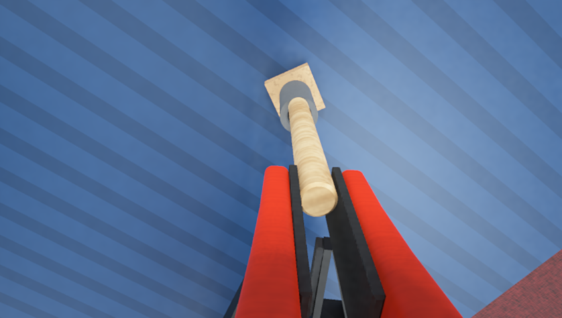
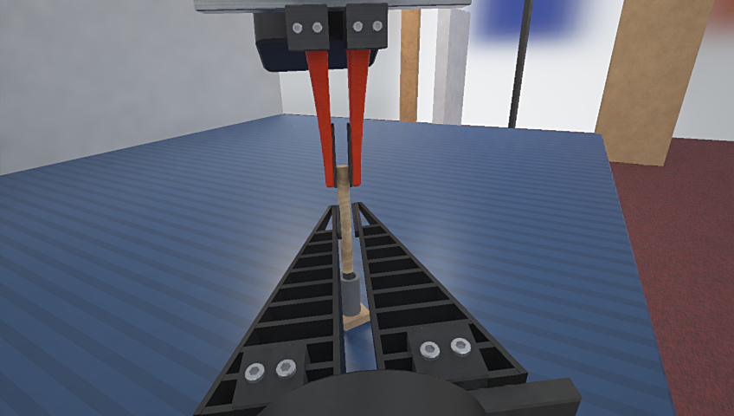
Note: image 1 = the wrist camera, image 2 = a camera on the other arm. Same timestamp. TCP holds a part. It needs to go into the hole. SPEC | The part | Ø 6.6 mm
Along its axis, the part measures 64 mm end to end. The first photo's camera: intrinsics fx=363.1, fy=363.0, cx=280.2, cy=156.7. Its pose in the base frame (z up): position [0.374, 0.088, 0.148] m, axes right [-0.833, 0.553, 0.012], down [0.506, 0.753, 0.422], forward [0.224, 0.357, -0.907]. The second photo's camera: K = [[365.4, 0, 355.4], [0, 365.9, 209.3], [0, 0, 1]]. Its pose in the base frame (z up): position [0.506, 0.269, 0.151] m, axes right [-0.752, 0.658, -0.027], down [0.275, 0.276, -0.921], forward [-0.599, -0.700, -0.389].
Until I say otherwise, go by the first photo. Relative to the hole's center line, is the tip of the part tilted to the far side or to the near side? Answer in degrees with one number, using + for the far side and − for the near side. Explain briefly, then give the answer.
If it were straight, the part would be seen about 17° from end-on
It's seen about 14° from end-on
Its tail end leans 17 - 14 = 3° to the near side, so its tip points to the far side
Final answer: 3
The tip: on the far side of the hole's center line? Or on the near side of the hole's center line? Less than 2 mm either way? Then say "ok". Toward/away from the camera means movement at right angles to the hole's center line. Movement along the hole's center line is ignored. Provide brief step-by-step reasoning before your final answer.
The first photo: tip at (298, 106), hole at (299, 116)
The second photo: tip at (347, 271), hole at (349, 275)
Let g be the gap along the axis, d the offset away from the first photo's camera, and s the offset to the right in the first photo
s ≈ 0.3 mm
In the first photo it looks -3.0 mm out along the axis: 0.32 g + 0.95 d = -3.0
In the second photo it looks 2.6 mm out along the axis: 0.84 g - 0.52 d + 0.16 s = 2.6
Solving: g = 0.9 mm, d = -3.5 mm
Final answer: near side
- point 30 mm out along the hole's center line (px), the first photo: (305, 152)
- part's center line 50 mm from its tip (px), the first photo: (311, 166)
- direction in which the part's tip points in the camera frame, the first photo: [-0.01, -0.37, 0.93]
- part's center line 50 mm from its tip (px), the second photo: (343, 191)
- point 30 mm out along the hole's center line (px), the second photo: (347, 230)
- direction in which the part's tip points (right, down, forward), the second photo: [0.04, 0.94, 0.34]
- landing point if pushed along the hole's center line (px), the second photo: (347, 272)
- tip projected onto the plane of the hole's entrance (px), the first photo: (298, 106)
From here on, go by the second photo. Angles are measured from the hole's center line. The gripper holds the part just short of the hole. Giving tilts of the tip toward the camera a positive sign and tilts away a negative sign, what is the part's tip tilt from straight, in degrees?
+3°
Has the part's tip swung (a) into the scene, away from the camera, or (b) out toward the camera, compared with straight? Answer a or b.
b
